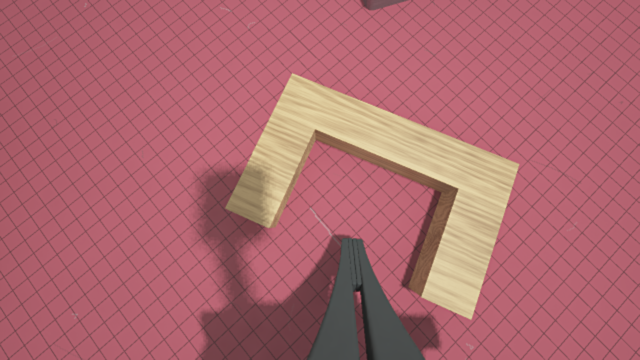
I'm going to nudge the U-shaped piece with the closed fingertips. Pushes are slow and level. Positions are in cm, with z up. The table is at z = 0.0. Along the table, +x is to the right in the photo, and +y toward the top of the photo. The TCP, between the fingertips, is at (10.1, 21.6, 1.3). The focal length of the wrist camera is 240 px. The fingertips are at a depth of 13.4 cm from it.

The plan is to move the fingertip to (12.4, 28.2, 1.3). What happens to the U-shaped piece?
It slides along with almost no turn.

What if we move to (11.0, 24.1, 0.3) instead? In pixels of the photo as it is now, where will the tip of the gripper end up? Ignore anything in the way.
(363, 197)

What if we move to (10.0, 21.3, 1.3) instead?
(350, 247)

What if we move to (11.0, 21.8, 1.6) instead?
(368, 238)
